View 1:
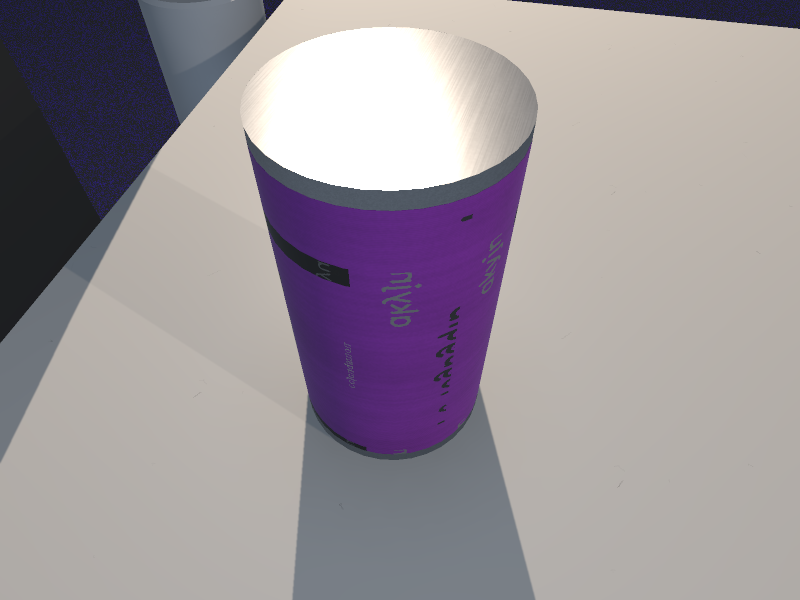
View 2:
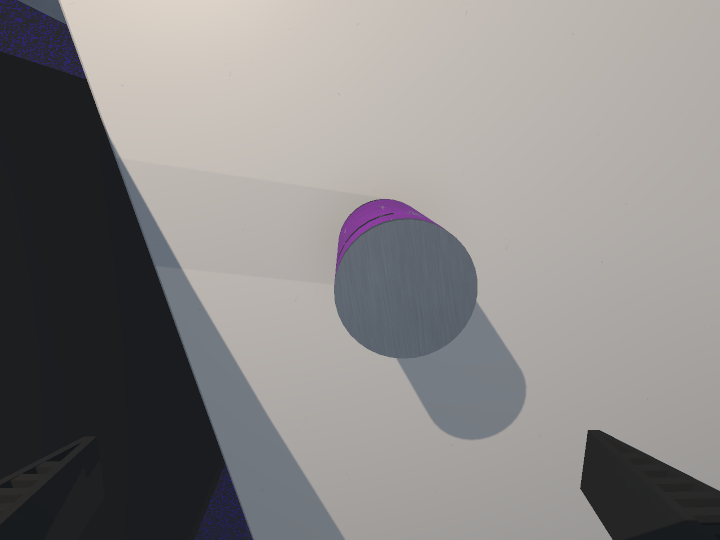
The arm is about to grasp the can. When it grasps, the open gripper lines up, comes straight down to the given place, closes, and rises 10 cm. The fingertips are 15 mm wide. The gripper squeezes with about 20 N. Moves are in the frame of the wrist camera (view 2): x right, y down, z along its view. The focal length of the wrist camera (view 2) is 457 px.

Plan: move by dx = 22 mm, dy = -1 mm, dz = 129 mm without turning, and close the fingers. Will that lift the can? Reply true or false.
false
